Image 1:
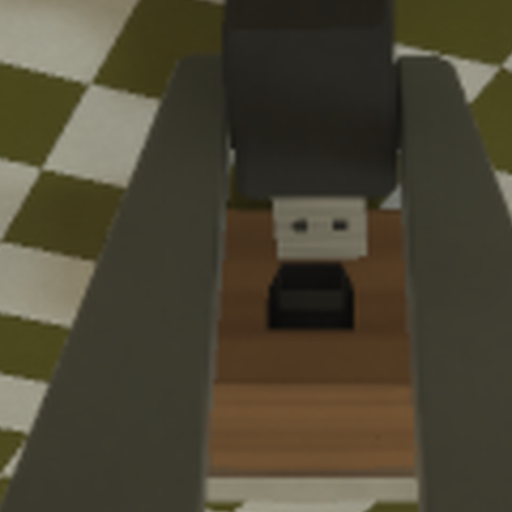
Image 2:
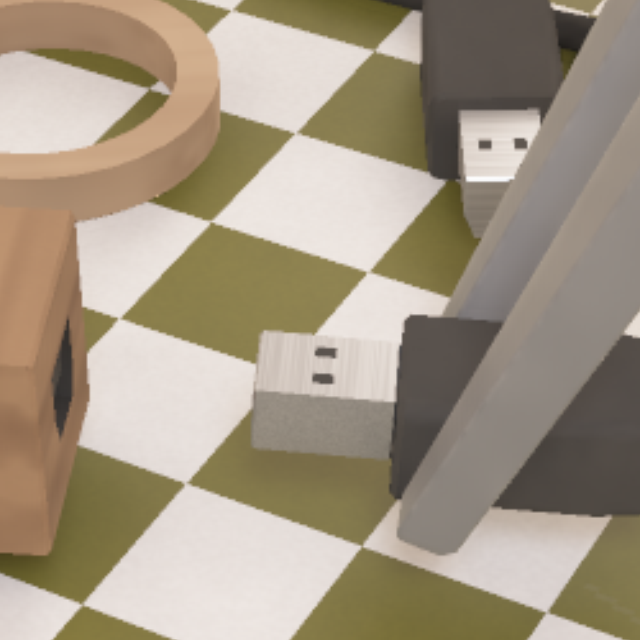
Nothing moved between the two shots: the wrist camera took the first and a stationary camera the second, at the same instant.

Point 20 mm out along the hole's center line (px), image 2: [295, 397]
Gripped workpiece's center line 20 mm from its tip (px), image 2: [491, 414]
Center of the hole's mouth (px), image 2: [63, 383]

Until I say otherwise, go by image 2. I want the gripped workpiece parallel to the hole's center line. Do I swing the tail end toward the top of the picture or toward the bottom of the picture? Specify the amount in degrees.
Up, 1°

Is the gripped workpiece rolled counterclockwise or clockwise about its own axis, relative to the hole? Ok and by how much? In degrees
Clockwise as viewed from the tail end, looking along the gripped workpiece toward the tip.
0°
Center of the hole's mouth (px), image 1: [310, 296]

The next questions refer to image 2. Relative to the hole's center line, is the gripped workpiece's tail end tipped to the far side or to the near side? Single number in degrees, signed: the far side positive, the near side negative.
4
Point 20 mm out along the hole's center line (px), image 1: [308, 197]
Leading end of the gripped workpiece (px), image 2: [255, 393]
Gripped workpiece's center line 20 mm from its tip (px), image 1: [313, 98]
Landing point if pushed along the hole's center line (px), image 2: [60, 381]
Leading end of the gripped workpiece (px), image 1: [322, 226]
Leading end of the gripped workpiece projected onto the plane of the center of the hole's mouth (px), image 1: [323, 306]
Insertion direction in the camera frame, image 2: [-0.99, -0.07, 0.08]

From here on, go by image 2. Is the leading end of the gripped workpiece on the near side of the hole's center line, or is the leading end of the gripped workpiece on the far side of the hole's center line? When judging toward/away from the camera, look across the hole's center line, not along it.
Near side

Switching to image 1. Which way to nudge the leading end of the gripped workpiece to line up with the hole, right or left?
Left

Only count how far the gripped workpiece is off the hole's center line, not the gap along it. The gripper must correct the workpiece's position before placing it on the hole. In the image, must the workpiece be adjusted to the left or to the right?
To the left
